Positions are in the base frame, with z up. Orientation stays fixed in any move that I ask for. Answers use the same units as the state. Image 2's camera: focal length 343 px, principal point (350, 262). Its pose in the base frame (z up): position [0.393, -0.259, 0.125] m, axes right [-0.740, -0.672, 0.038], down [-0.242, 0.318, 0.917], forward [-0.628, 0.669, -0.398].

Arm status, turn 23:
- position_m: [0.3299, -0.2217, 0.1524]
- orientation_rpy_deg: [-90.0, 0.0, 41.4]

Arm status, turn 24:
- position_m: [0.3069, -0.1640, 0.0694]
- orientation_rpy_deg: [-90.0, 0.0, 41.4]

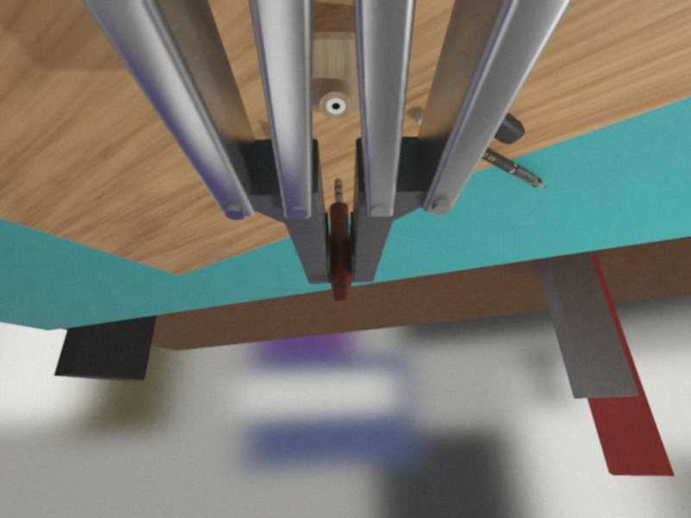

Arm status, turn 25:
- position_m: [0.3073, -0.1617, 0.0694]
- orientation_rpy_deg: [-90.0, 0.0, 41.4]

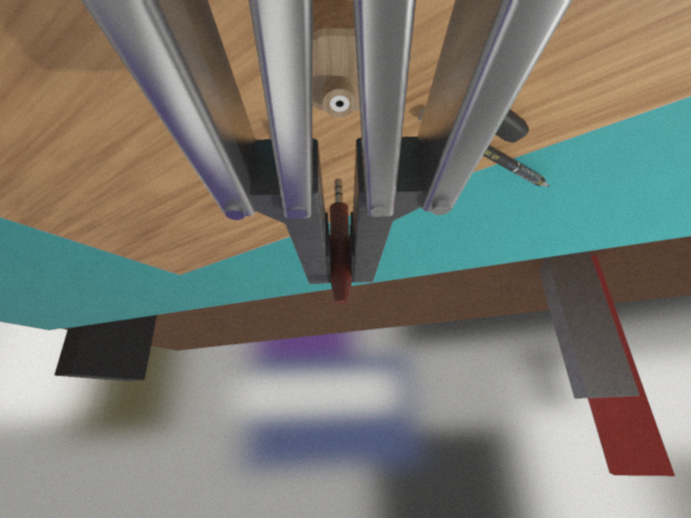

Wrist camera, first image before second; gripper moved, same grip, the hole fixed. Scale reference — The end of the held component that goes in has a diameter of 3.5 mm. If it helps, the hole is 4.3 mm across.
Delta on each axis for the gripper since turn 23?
[-0.0226, 0.0600, -0.0830]
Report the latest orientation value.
[-90.0, 0.0, 41.4]
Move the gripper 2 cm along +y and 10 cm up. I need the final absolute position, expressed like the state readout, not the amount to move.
[0.3073, -0.1417, 0.1694]
